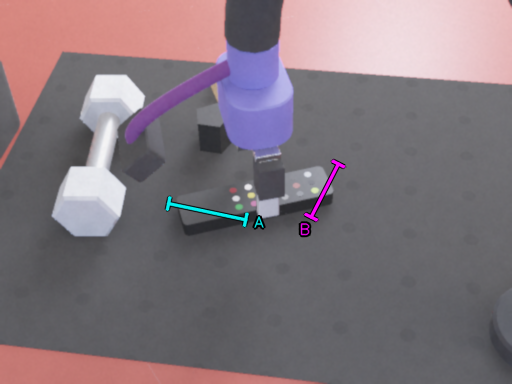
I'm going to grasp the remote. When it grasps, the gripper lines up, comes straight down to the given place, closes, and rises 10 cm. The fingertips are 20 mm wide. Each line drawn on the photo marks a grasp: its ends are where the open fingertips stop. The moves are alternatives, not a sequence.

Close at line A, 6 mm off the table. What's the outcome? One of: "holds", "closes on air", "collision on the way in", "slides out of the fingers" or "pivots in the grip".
collision on the way in

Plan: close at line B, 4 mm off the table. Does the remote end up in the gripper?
No.
